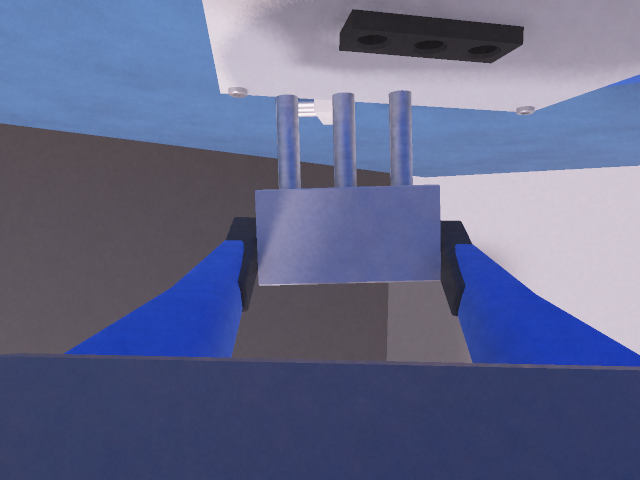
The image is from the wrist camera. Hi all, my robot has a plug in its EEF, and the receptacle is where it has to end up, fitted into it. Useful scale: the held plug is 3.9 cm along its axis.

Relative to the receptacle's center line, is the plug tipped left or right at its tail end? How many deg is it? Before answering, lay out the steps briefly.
Leading end at [343, 95]
30 mm back along its center line: [346, 236]
If it were straight, that would be at [340, 236]
The difference has a component of 6.1 px right
At about 4.61 px/mm, that's 6.1 / 4.61 = 1.3 mm
Its tail end leans asin(1.3 / 30) = 2° that way, so its leading end points left
So: Right, 2°
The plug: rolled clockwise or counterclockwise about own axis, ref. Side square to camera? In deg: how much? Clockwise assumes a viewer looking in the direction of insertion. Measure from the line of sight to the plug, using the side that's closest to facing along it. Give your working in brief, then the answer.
Across its leading end, its midline runs from [276, 97] to [410, 93]
Square to the camera, that would run from [277, 98] to [410, 92]
So it's rolled about 2° clockwise
So: Clockwise, 2°
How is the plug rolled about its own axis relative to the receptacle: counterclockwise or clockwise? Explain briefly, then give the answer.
Across its leading end, its midline runs from [276, 97] to [410, 93]
Matched to the receptacle, that would run from [276, 94] to [406, 96]
So it's rolled about 11° counterclockwise
So: Counterclockwise
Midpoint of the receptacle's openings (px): [428, 47]
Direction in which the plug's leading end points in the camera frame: [-0.03, -1.00, -0.07]
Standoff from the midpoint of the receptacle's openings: 9.2 mm
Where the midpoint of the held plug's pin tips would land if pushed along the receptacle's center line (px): [344, 50]
